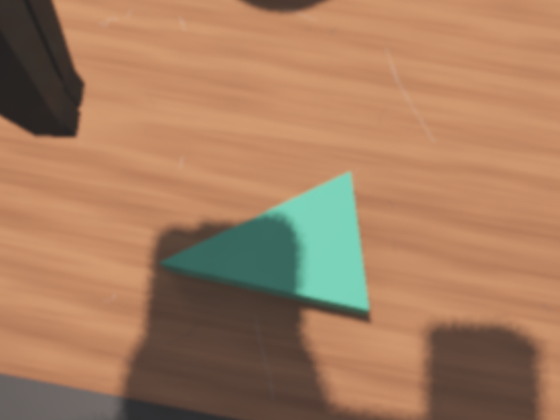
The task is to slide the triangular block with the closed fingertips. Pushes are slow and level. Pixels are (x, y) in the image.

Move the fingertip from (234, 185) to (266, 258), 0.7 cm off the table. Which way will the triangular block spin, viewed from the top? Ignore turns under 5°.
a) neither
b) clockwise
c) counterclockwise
c
